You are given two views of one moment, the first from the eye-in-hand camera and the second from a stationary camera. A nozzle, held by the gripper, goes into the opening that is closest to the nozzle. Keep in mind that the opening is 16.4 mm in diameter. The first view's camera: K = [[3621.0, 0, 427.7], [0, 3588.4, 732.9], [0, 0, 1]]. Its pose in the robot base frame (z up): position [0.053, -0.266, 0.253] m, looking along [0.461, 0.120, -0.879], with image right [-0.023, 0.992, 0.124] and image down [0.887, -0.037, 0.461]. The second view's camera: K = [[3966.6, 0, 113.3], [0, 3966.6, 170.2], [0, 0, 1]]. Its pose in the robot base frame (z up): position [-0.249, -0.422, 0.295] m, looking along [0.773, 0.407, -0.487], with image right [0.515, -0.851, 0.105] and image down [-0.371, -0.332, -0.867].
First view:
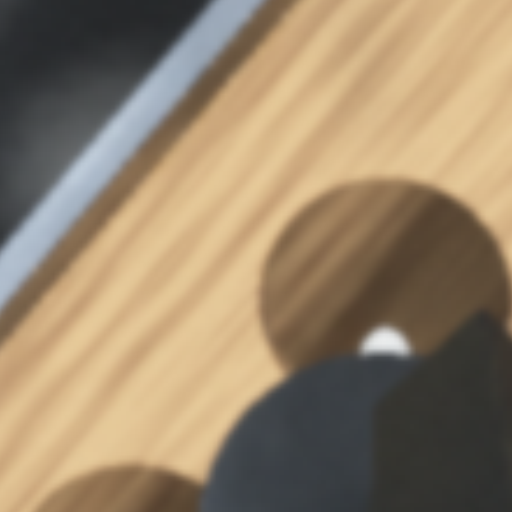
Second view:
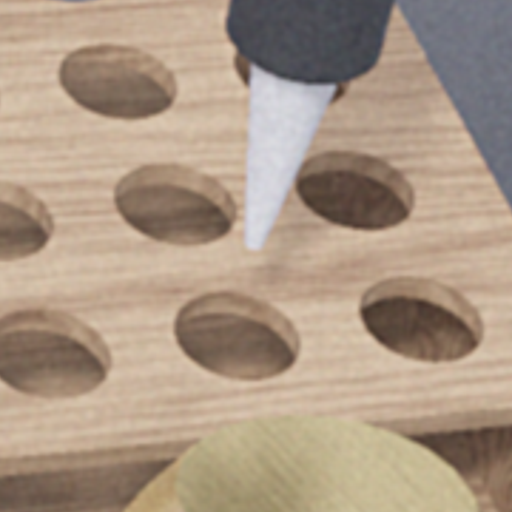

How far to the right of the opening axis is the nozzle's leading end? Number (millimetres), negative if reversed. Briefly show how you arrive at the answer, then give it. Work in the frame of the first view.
Tip at (385, 348), opening at (386, 302)
Gap along the axis ≈ 16.1 mm
Pushed straight in, it lands at (393, 286)
Its miss has a component of 7.0 px right
Scale that way ≈ 15.66 px/mm
Offset = 7.0 / 15.66 = 0.4 mm
Answer: 0.4
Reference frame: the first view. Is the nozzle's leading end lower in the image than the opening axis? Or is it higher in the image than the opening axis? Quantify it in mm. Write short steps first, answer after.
Tip at (385, 348), opening at (386, 302)
Gap along the axis ≈ 16.1 mm
Pushed straight in, it lands at (393, 286)
Its miss has a component of 16.0 px toward the top of the picture
Scale that way ≈ 15.21 px/mm
Offset = 16.0 / 15.21 = 1.1 mm
Answer: Higher, 1.1 mm
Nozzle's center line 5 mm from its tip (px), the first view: (385, 373)
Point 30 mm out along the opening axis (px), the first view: (370, 428)
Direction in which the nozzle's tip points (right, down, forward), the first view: [-0.01, -0.39, 0.92]
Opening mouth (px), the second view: (237, 336)
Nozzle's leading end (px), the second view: (253, 242)
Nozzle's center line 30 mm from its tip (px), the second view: (301, 44)
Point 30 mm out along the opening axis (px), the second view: (282, 154)
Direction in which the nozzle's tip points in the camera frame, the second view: [-0.17, 0.79, 0.59]
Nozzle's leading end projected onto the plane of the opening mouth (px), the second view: (229, 338)
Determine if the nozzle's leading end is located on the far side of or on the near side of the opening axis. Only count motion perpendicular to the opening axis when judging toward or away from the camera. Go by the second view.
Near side
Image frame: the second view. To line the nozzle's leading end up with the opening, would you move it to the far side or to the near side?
Far side
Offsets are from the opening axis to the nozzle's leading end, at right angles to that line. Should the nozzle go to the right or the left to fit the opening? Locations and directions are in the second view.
It should go to the right.
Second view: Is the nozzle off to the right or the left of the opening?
It's off to the left.
